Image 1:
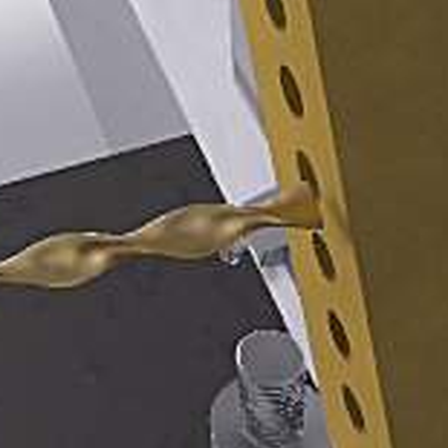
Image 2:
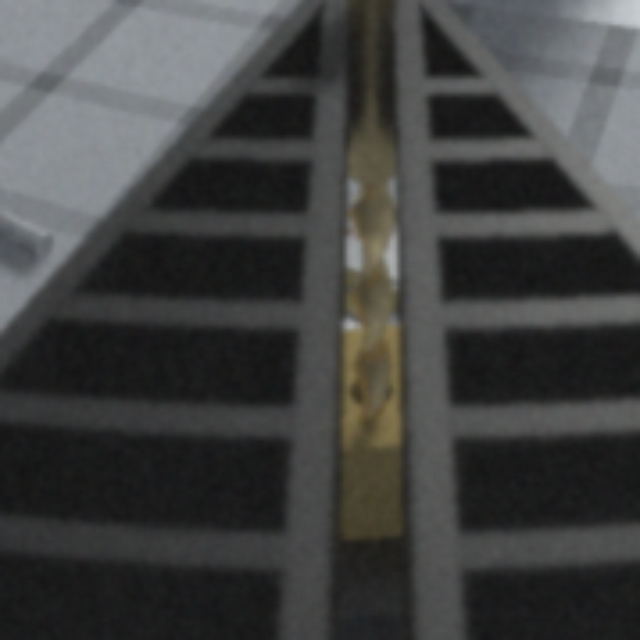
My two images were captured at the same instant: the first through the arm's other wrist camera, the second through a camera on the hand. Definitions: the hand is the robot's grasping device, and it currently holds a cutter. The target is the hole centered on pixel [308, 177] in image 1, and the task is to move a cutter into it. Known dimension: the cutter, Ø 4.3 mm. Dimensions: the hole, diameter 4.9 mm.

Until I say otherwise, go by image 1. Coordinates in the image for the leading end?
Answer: [314, 205]
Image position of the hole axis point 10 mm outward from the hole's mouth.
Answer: [191, 207]
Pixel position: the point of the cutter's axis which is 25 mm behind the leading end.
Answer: [13, 271]
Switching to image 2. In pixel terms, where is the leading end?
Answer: [371, 413]
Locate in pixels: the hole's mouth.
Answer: [371, 391]
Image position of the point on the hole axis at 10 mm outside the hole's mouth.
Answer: [367, 330]
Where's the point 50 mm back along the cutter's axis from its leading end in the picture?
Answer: [371, 31]
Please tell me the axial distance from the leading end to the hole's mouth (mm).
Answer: 1 mm
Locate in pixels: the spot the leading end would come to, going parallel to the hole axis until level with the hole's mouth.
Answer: [372, 420]
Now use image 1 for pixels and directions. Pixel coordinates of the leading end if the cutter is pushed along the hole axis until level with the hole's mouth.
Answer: [329, 201]
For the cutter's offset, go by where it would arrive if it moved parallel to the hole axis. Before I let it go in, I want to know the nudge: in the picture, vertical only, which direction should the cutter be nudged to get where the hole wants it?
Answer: Up
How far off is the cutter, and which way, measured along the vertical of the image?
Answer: 2 mm toward the bottom
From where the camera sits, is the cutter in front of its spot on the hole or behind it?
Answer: in front
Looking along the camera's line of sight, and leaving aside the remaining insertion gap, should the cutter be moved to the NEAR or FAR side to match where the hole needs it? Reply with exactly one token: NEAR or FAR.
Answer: FAR
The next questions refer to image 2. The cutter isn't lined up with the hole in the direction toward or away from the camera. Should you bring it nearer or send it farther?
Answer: Farther
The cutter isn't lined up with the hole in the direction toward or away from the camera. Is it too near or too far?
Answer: Too near
